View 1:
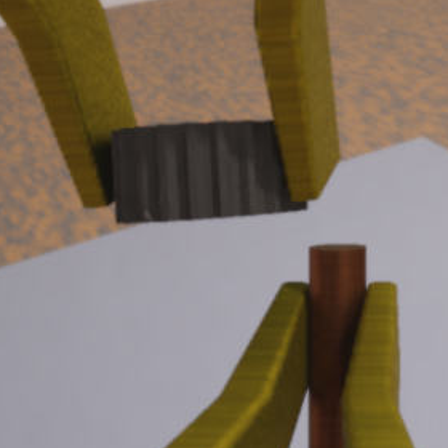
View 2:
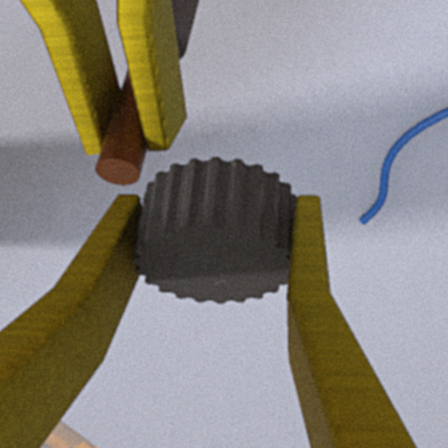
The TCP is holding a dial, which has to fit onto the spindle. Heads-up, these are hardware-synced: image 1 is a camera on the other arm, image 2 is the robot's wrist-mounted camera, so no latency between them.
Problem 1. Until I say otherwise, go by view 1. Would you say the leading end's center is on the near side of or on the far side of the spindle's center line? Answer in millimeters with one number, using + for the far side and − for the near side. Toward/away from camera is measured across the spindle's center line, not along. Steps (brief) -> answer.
View 1: leading end at (214, 215), spindle at (337, 246)
View 2: leading end at (221, 201), spindle at (117, 172)
Let g be the gap along the axis, d the offset away from view 1's camera, and s the offset to the right in view 1
s ≈ -17.5 mm
In view 1 it looks 4.9 mm out along the axis: 0.99 g + 0.11 d + 0.01 s = 4.9
In view 2 it looks 19.0 mm across the axis (right is positive): 0.67 d - 0.74 s = 19.0
Solving: g = 4.1 mm, d = 9.0 mm
=> 9.0
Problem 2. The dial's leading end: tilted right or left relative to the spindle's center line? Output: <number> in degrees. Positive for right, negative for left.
3
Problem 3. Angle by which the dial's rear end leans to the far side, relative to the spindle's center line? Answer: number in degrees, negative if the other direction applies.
2
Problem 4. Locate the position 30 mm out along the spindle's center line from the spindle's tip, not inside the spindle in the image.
(337, 38)
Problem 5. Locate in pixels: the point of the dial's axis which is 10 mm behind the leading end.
(211, 149)
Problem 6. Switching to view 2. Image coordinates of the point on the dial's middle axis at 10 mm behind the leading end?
(216, 251)
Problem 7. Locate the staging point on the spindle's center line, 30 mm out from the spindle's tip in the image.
(70, 328)
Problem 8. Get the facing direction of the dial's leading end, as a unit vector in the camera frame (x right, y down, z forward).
[-0.01, -0.74, 0.67]
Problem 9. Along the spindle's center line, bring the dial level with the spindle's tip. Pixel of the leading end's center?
(224, 183)
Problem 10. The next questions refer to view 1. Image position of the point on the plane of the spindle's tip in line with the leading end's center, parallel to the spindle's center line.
(214, 243)
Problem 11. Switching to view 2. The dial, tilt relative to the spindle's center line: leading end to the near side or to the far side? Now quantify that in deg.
0 degrees
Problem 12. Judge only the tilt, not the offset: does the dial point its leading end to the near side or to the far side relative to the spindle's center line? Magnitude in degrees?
0 degrees
